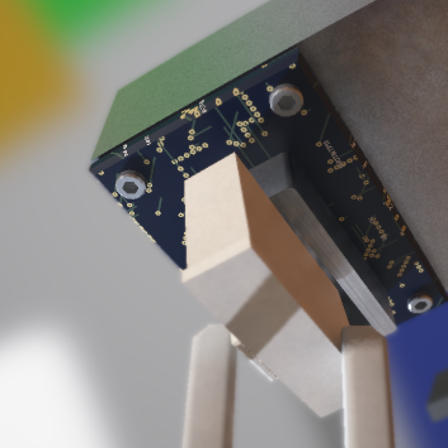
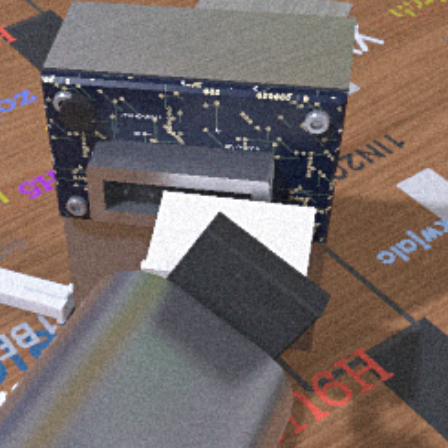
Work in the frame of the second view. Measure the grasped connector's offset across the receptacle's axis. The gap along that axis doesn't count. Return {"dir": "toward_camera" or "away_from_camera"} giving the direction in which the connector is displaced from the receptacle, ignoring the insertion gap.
{"dir": "toward_camera"}
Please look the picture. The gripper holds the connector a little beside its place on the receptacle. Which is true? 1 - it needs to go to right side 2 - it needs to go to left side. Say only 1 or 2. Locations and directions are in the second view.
2
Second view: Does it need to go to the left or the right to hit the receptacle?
left
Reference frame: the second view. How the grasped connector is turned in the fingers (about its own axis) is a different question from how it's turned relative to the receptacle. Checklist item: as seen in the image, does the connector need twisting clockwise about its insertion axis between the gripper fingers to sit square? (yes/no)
Yes
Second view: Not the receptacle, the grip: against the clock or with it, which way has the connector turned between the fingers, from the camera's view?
against
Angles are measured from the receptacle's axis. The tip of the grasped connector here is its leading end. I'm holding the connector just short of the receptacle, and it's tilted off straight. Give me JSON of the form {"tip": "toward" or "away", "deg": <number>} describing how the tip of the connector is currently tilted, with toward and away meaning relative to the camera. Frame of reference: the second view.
{"tip": "toward", "deg": 6}
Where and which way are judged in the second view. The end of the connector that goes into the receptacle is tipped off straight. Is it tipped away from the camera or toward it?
toward
